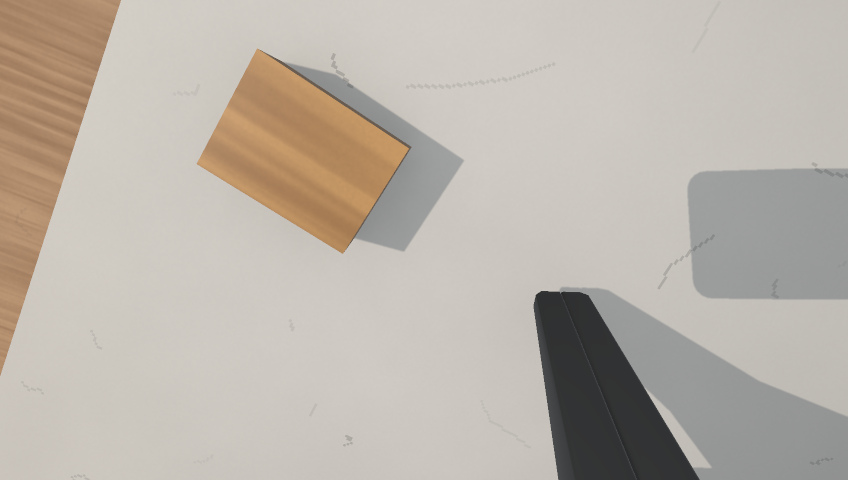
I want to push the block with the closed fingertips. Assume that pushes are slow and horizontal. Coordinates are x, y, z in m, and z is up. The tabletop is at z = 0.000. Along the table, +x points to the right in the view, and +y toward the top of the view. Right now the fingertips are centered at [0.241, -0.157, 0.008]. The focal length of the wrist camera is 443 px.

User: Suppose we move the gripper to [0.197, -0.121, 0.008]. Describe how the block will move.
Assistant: It slides, and turns counterclockwise by about 25° (seen from above).
